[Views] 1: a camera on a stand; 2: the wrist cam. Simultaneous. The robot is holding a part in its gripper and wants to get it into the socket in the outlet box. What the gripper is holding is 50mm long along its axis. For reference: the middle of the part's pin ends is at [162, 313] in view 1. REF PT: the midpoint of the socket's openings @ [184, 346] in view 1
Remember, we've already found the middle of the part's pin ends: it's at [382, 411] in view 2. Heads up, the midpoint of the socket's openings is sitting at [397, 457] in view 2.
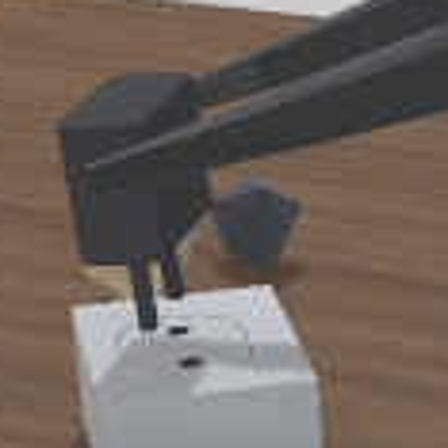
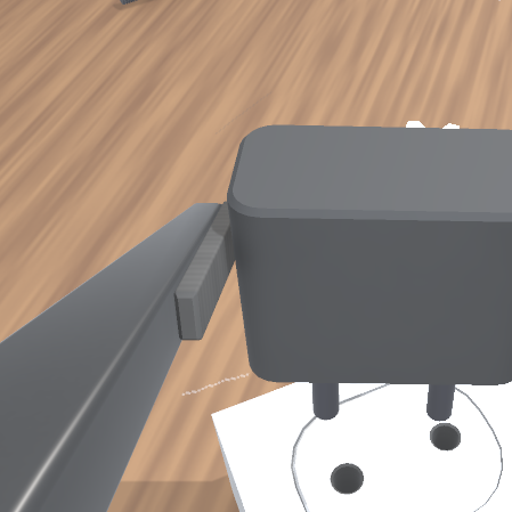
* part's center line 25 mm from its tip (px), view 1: [144, 208]
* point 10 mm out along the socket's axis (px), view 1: [181, 305]
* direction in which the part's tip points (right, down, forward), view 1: [0.08, 0.91, 0.42]
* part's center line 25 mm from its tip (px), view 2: [386, 307]
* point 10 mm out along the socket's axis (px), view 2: [398, 426]
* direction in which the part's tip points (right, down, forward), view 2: [-0.02, 0.77, 0.64]
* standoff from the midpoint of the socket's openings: 9 mm
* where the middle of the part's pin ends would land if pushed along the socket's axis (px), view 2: [382, 439]
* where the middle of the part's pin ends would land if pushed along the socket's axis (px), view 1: [166, 350]

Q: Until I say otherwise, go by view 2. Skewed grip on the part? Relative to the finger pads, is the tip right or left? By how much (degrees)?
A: 1° left

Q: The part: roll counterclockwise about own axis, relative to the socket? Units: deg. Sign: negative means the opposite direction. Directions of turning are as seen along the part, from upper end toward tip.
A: -25

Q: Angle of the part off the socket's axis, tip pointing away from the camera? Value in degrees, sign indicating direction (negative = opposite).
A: -5

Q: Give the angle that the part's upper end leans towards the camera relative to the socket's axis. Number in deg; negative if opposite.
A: -5

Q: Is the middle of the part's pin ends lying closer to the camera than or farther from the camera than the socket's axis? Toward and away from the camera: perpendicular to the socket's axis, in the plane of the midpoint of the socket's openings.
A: farther

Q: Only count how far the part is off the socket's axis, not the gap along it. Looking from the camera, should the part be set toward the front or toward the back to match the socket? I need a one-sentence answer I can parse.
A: It should be set toward the front.

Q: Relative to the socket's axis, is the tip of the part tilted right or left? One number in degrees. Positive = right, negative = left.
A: -1

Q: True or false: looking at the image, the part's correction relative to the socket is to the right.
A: True

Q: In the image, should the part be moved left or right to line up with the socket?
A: Right
